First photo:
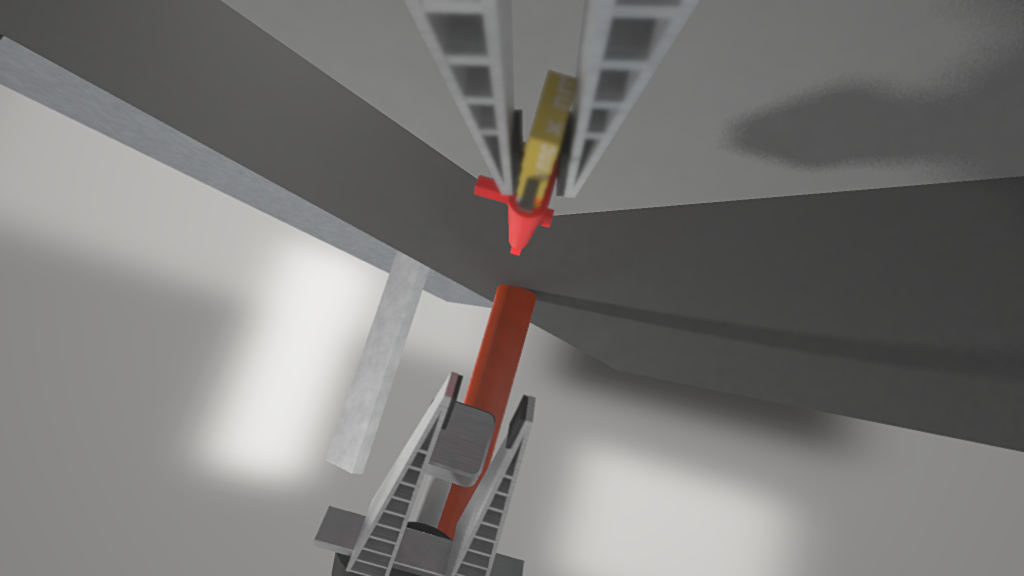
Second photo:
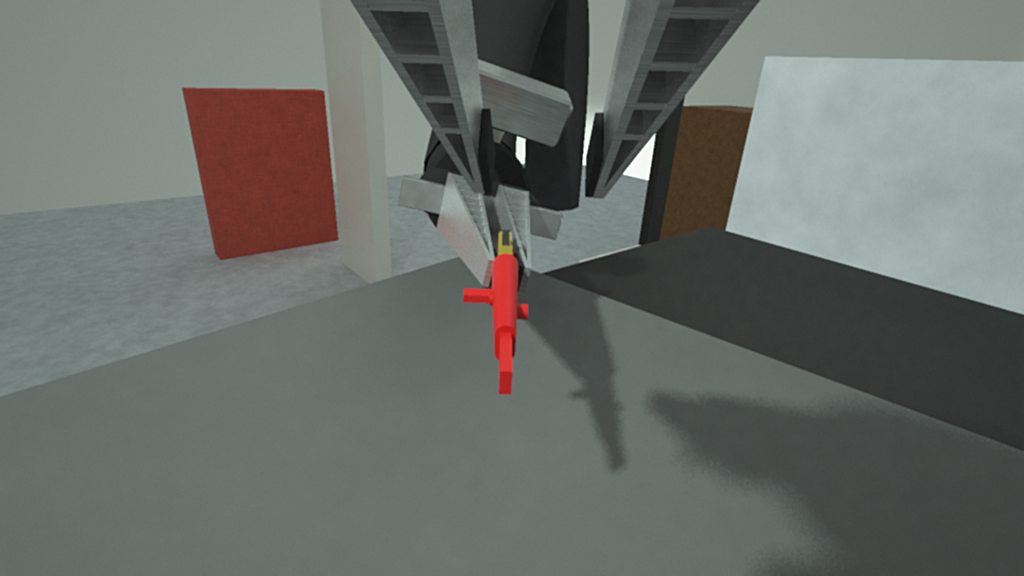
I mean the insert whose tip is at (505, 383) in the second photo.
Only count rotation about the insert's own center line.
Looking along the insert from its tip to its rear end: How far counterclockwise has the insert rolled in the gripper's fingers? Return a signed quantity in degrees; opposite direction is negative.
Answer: 13
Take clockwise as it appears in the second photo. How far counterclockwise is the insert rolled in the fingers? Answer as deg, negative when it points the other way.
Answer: 13
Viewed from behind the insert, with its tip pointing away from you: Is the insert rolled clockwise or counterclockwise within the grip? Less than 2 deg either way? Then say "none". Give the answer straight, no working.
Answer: clockwise
